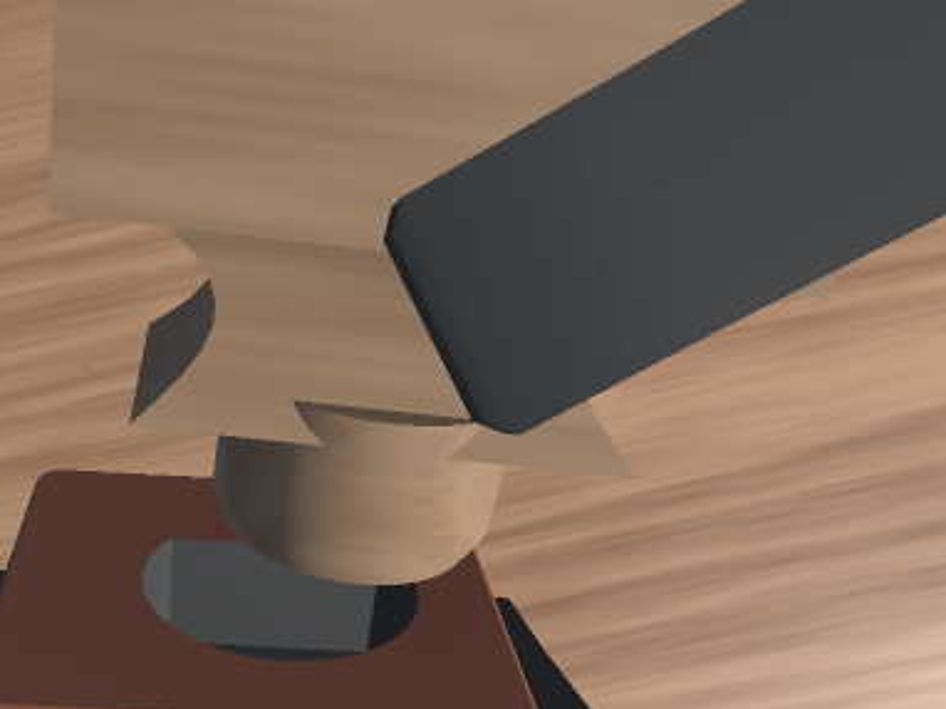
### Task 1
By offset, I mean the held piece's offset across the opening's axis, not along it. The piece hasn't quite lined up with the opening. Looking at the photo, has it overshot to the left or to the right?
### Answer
It has overshot to the right.

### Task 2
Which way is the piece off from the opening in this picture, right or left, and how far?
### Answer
Right, 5.7 mm

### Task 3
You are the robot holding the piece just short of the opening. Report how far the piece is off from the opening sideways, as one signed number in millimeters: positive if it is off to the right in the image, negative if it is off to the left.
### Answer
+5.7 mm

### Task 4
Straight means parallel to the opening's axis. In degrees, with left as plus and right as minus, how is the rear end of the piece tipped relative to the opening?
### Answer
-3°

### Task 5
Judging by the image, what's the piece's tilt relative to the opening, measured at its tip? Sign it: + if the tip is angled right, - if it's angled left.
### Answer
-3°

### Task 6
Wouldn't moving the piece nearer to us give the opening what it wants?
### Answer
Yes

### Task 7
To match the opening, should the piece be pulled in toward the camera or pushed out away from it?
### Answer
Pulled in
